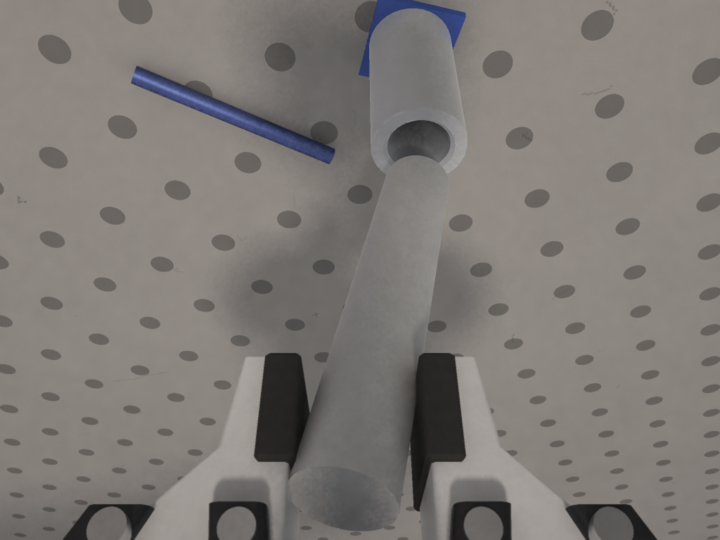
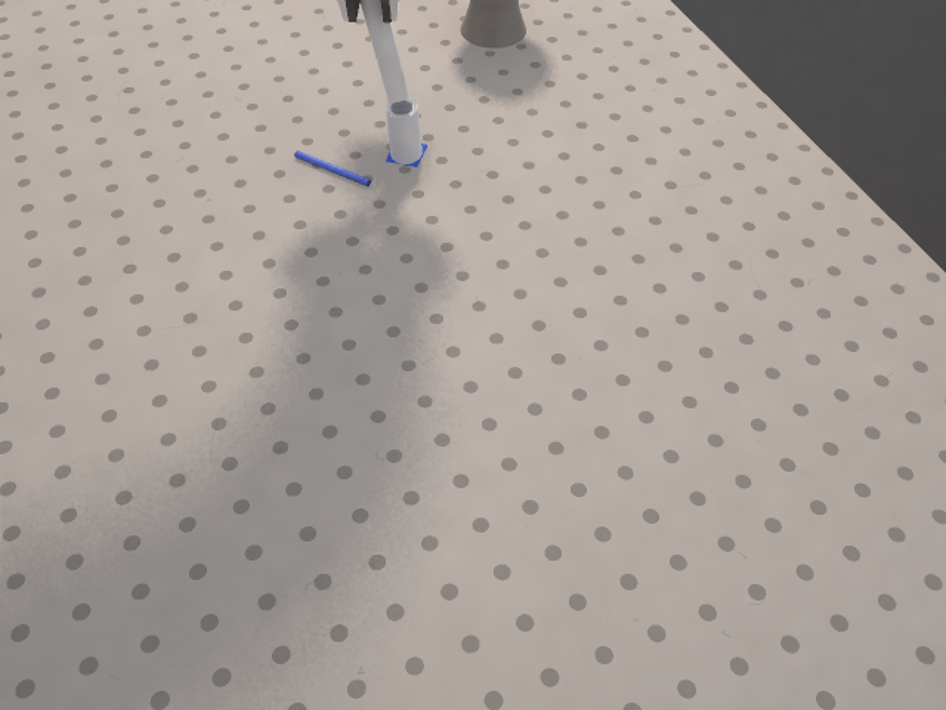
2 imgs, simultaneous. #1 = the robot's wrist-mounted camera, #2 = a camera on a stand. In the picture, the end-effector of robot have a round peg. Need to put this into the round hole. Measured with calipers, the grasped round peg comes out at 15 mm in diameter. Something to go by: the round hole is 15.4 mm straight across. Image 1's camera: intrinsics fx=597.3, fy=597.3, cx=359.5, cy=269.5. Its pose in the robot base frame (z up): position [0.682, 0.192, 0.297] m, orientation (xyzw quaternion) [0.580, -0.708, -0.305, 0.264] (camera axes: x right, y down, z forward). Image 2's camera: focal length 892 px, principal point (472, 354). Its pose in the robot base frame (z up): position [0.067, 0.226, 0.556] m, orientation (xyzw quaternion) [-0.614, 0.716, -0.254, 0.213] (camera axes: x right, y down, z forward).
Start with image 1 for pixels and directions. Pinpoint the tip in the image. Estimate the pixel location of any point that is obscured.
(417, 184)
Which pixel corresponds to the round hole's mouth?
(419, 148)
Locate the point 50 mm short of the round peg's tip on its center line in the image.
(381, 332)
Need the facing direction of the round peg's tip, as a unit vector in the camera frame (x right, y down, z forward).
[0.19, -0.62, 0.76]
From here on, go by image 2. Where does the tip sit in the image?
(398, 97)
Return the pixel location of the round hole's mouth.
(401, 106)
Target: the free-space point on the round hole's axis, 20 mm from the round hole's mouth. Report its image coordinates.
(399, 83)
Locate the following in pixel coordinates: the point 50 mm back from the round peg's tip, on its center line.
(379, 26)
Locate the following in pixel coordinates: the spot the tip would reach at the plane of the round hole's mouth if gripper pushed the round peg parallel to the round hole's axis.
(399, 108)
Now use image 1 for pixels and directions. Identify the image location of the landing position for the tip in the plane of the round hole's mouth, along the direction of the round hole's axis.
(414, 155)
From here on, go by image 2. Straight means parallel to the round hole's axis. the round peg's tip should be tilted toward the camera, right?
no
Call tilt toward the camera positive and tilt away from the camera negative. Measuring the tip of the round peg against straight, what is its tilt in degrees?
+15°
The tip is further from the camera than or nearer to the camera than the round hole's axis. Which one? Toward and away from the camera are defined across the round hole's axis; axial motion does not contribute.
nearer
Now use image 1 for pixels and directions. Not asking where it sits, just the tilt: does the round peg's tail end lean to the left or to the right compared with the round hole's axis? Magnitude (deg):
left, 9 degrees
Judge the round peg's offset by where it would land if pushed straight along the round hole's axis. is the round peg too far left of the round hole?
yes
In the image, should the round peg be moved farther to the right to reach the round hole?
Yes
